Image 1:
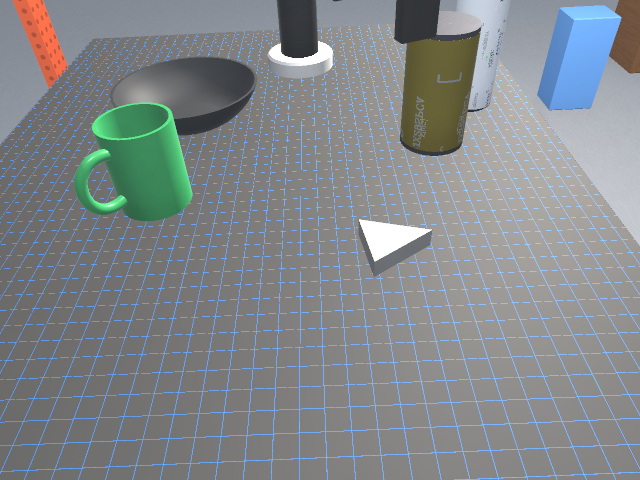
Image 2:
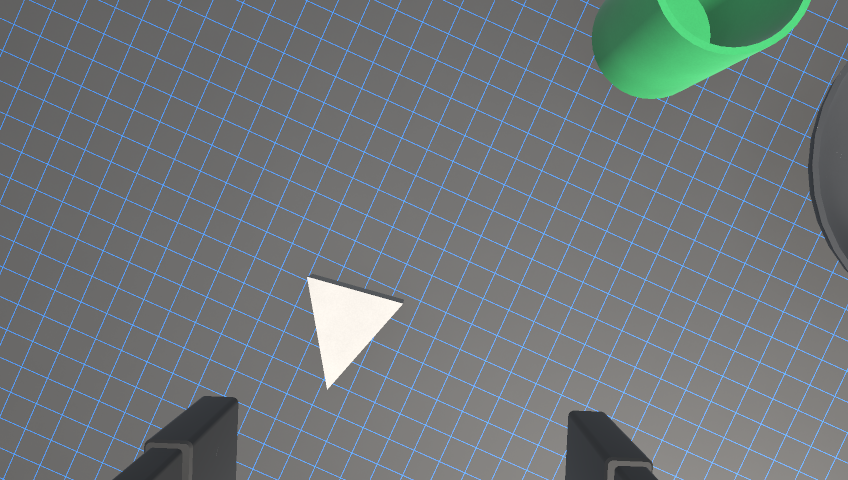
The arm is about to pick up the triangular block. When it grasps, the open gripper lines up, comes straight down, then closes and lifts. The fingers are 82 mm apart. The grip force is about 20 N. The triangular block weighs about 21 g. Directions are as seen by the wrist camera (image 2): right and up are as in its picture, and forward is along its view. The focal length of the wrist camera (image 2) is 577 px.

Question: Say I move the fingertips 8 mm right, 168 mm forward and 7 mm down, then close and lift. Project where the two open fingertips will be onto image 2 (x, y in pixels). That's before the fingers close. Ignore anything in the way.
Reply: (352, 346) and (503, 352)

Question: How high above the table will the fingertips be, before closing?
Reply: 7 mm

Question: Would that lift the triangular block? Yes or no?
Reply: No

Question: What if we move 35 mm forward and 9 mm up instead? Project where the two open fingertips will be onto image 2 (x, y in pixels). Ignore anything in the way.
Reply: (273, 376) and (538, 386)

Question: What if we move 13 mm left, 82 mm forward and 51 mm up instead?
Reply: (273, 238) and (481, 246)

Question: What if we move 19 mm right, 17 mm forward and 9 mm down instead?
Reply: (326, 453) and (619, 464)

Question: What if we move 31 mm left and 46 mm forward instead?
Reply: (186, 394) and (436, 404)

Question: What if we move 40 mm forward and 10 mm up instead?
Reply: (277, 367) and (535, 377)

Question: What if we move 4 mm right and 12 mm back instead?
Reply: (236, 461) and (593, 475)

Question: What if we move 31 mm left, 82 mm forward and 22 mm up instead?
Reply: (225, 312) and (434, 320)
